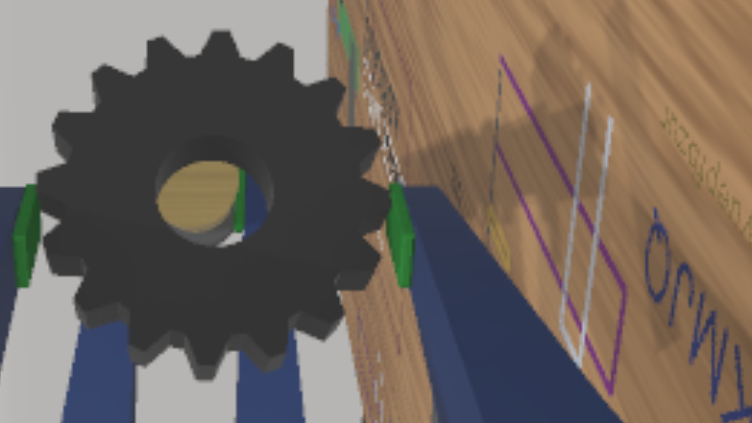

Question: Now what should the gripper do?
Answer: Tilt the held component's back end 2° left and 17° down in the image, pivoting on its leading end. Move the held component 2.9 mm left and 5.0 mm up in the image. Then push it straight on.

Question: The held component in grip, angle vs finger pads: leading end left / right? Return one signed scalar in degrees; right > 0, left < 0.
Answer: -2

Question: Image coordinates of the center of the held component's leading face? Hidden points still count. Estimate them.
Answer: (211, 213)

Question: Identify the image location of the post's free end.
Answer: (190, 179)

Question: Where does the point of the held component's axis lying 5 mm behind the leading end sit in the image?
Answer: (213, 200)

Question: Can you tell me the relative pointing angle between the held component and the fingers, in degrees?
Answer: 47°

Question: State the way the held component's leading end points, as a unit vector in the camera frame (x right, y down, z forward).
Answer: [-0.04, 0.34, 0.94]

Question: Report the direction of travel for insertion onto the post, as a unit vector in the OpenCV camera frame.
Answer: [0.00, 0.05, 1.00]

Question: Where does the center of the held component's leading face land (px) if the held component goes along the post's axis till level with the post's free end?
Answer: (211, 214)

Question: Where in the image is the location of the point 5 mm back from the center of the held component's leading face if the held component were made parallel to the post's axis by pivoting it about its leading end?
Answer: (211, 212)
